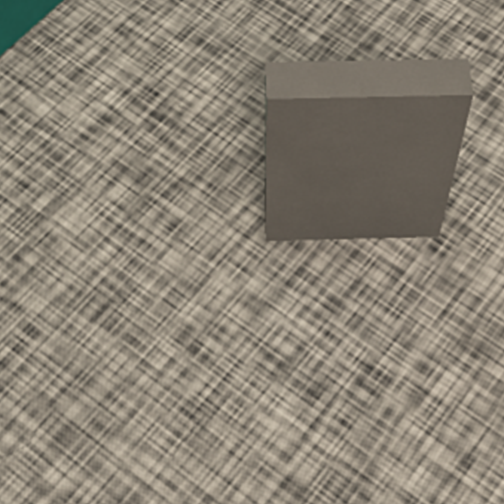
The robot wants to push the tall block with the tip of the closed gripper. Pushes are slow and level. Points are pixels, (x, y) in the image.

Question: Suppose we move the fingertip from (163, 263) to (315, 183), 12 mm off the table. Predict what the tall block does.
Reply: It slides, and turns clockwise by about 20° (seen from above).
